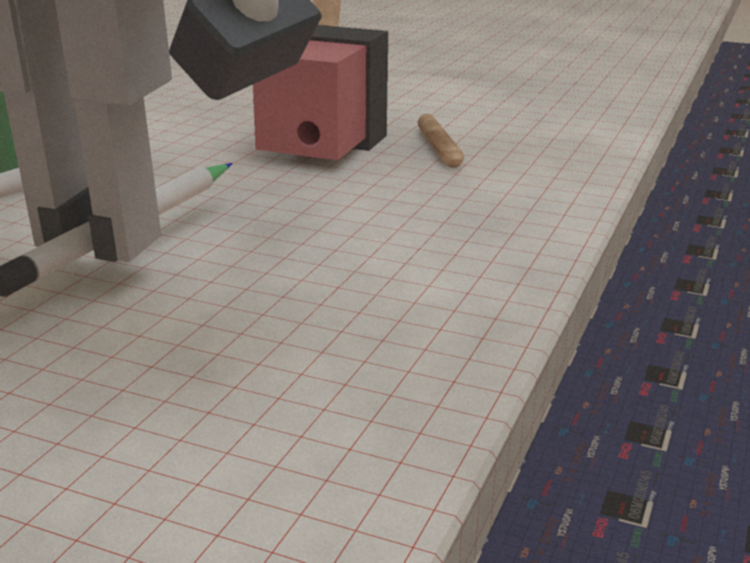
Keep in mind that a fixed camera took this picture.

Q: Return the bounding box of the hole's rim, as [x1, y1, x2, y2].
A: [296, 121, 319, 145]

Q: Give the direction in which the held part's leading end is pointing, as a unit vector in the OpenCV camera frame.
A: [0.44, -0.39, 0.81]

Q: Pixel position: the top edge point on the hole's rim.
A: (307, 121)

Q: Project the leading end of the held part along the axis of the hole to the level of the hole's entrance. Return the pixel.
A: (280, 131)

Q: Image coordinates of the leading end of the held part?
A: (231, 163)

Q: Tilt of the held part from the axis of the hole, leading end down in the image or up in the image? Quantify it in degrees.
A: 0°

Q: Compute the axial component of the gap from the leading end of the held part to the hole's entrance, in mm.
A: 54 mm

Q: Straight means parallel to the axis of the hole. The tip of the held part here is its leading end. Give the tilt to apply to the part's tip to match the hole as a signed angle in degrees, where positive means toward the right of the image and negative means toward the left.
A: -7°

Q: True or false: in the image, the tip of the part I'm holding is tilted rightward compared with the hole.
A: True

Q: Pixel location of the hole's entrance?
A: (307, 133)

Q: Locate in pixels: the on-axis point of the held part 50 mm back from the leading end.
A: (165, 197)

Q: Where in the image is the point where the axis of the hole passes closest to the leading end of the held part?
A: (261, 166)

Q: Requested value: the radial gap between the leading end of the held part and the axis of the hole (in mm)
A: 15 mm
